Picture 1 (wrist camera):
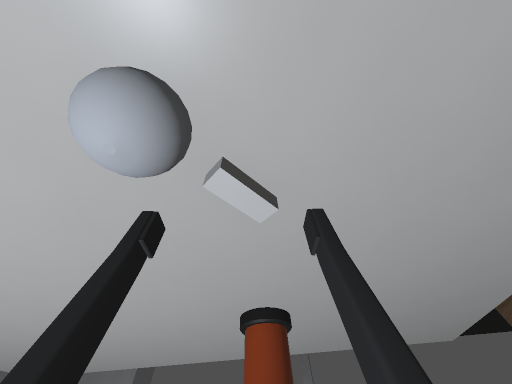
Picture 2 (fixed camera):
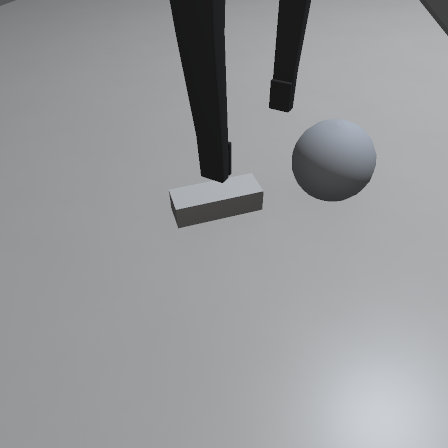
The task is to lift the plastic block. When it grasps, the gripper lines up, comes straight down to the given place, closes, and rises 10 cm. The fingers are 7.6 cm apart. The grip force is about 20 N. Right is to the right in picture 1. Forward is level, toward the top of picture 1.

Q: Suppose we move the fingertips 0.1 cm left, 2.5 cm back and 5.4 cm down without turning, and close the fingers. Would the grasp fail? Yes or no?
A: No
